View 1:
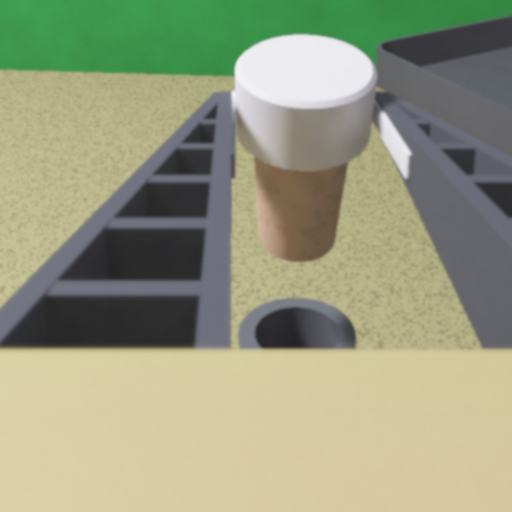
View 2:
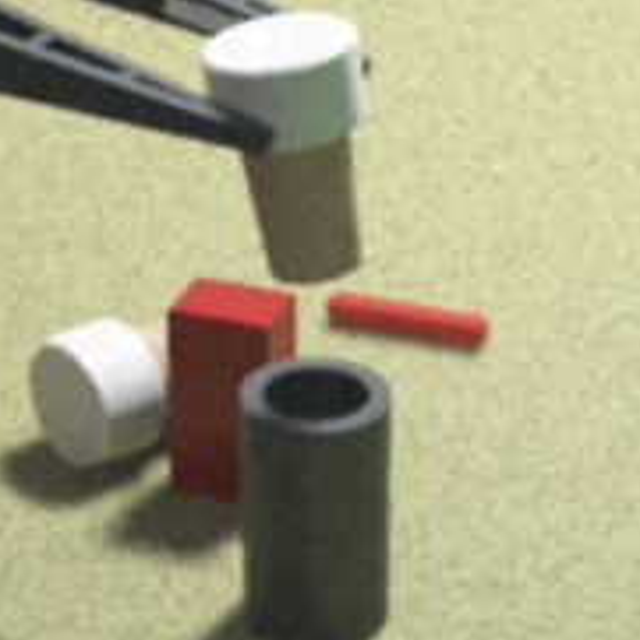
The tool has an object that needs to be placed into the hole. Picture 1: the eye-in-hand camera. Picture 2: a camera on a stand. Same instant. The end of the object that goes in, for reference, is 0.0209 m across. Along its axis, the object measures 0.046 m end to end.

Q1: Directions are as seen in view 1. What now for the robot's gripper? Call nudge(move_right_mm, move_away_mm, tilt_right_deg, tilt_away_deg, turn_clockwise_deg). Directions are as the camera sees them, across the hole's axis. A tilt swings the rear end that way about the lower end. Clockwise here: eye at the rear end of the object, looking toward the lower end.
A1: nudge(0.0, 0.0, -2, 10, 0)
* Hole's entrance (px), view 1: [296, 332]
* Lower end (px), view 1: [296, 235]
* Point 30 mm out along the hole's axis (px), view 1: [296, 228]
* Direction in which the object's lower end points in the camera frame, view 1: [0.00, 0.84, 0.54]
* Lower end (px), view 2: [316, 265]
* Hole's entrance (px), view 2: [316, 393]
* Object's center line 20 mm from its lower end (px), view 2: [299, 169]
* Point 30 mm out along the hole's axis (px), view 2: [316, 256]
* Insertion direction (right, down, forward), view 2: [0.03, 0.91, 0.42]
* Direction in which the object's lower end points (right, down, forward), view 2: [0.19, 0.92, 0.34]
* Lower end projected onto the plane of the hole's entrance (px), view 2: [316, 393]
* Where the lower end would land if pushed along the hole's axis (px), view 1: [296, 332]
